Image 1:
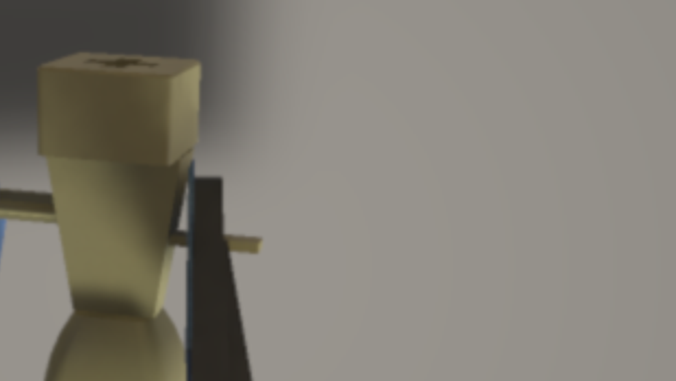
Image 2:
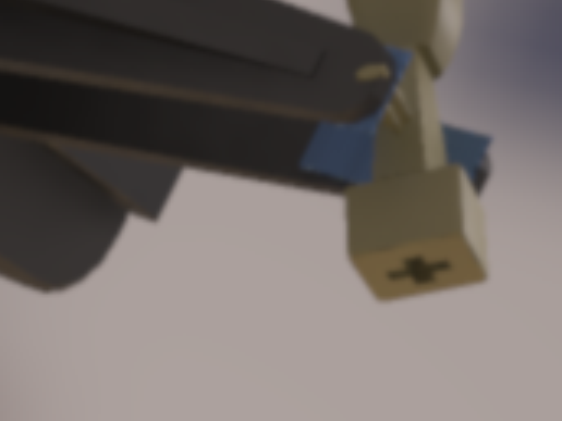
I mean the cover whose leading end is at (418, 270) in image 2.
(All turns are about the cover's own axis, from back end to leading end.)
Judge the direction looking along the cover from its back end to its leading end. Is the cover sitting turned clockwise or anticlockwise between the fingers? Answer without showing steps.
Anticlockwise
